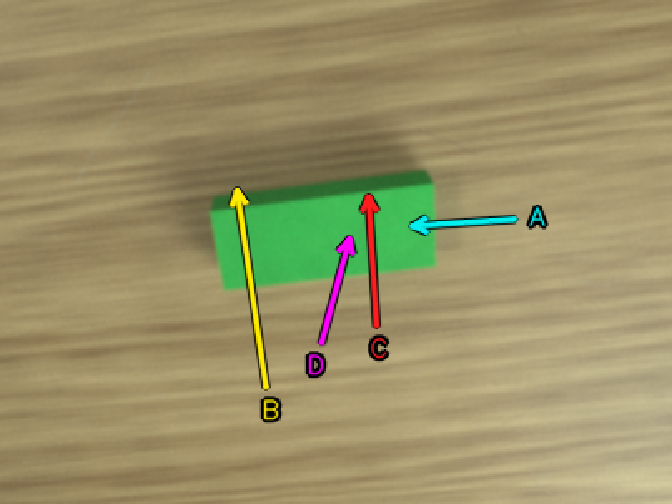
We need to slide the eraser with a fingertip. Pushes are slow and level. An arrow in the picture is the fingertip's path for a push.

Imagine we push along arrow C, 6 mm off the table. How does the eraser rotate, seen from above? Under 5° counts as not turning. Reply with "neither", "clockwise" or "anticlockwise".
anticlockwise
